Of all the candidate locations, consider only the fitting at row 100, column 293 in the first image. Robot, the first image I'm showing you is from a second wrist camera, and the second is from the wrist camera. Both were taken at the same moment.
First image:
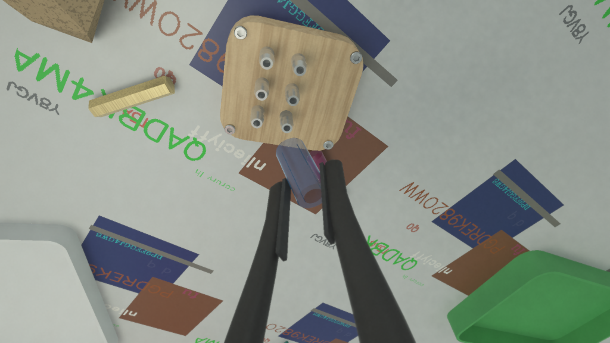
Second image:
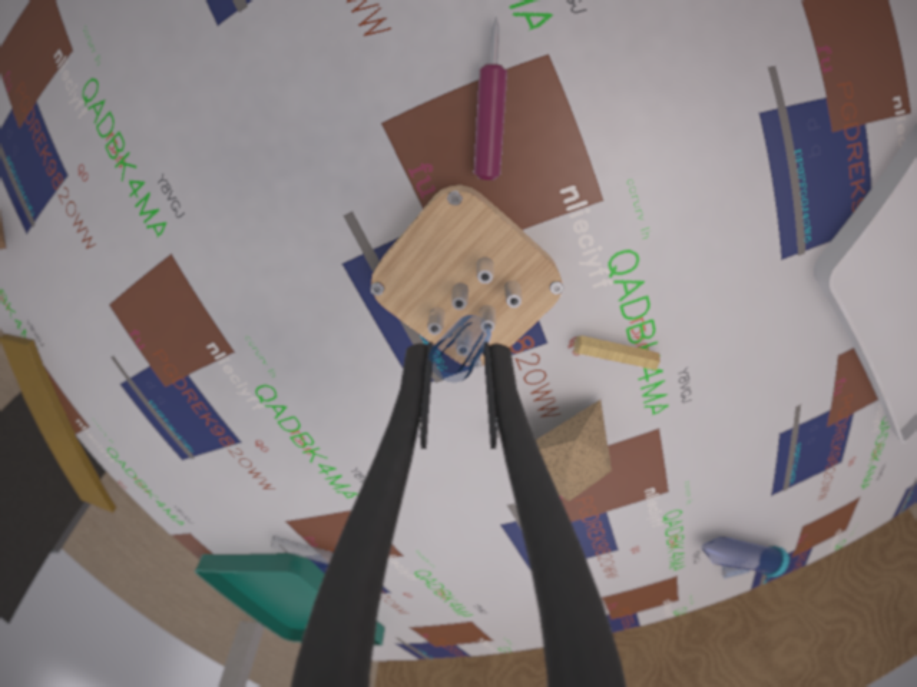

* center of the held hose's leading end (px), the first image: (290, 149)
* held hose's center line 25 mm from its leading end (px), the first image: (313, 195)
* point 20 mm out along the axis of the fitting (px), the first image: (295, 122)
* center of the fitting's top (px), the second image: (459, 303)
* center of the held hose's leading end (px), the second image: (472, 333)
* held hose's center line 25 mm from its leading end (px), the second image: (452, 360)
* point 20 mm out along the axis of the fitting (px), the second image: (455, 330)
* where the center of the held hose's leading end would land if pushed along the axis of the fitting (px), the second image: (474, 292)
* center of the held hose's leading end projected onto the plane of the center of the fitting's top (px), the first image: (287, 114)
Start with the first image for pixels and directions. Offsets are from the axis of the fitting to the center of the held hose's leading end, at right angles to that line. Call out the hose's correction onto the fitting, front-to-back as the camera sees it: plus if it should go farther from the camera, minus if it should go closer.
-6.4 mm
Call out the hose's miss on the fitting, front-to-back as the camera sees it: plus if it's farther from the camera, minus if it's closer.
+6.4 mm
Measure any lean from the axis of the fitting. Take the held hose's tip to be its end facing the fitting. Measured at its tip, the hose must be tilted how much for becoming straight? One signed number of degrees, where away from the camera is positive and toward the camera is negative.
+8.3°
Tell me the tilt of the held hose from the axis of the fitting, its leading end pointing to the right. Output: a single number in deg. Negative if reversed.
-14.8
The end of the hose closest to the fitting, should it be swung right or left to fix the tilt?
It should be swung right.
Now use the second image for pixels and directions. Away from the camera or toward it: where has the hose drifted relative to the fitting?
Toward it
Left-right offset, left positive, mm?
-5.2 mm
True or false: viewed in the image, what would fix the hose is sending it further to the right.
False
